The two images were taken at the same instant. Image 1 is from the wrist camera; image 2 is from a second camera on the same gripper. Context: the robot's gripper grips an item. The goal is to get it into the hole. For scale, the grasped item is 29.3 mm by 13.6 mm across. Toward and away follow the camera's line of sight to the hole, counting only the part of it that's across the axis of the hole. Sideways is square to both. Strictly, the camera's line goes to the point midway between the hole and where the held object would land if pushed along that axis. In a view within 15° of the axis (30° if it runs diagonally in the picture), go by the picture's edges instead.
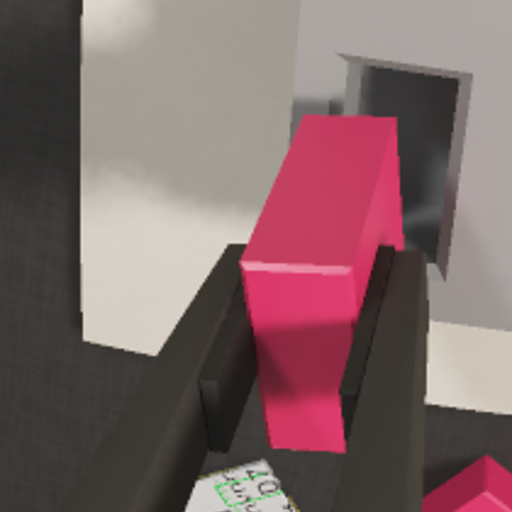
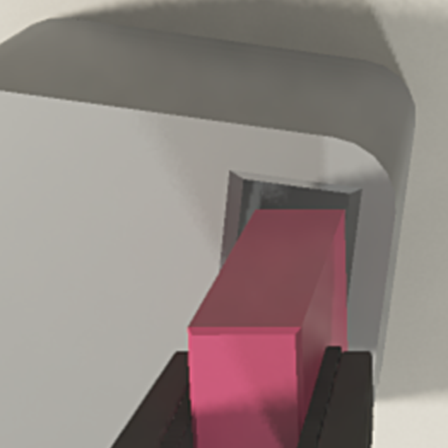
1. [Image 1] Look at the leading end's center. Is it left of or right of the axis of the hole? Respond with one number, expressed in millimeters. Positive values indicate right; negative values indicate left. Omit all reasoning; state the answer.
-4
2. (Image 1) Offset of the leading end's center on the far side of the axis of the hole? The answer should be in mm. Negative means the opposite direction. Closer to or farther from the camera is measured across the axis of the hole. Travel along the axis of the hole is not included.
3
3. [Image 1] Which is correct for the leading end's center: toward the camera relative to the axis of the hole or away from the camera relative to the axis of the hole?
Away
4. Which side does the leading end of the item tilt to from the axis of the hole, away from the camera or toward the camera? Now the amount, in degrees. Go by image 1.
Toward, 3 degrees
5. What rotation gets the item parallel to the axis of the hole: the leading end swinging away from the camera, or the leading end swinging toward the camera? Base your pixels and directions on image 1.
Away
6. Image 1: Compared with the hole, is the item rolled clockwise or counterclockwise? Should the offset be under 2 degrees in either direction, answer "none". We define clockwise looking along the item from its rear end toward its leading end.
Counterclockwise
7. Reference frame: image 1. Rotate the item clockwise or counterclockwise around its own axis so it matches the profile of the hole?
Clockwise
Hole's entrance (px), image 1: [391, 172]
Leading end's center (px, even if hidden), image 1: [356, 200]
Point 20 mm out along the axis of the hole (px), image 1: [373, 233]
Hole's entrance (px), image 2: [283, 284]
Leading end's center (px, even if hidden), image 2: [303, 297]
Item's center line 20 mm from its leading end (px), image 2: [280, 358]
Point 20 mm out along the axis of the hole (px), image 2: [258, 347]
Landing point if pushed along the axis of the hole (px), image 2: [310, 276]
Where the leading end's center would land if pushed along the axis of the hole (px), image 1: [363, 180]
